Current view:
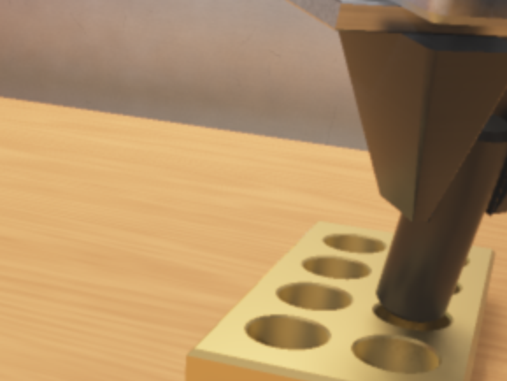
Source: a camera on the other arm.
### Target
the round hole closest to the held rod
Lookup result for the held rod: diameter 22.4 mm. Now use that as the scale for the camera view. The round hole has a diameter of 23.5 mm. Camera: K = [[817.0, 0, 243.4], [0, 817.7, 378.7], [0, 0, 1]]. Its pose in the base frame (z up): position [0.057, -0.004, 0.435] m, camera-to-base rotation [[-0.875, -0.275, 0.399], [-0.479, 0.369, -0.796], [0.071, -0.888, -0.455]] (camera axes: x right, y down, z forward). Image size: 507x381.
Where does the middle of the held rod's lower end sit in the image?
(409, 305)
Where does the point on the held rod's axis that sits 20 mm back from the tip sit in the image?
(429, 248)
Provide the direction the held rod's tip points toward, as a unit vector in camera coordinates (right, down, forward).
[-0.17, 0.78, 0.60]
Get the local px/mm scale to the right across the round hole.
3.3
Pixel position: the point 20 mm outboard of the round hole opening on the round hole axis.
(423, 251)
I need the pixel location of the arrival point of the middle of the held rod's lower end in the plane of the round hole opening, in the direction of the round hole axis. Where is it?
(408, 311)
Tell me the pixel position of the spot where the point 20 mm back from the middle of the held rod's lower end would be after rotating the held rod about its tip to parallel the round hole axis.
(420, 243)
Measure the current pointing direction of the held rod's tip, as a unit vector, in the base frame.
[0.18, -0.11, -0.98]
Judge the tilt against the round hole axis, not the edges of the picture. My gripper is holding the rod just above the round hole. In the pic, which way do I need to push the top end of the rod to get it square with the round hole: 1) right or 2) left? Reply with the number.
2
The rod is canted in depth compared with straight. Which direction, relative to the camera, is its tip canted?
Away from the camera
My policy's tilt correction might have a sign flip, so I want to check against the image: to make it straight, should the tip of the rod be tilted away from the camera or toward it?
The tip should be tilted toward the camera.
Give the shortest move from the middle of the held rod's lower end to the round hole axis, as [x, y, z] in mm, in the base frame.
[-1.7, 0.9, 0.0]
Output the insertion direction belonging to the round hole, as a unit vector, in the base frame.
[0.00, 0.00, -1.00]
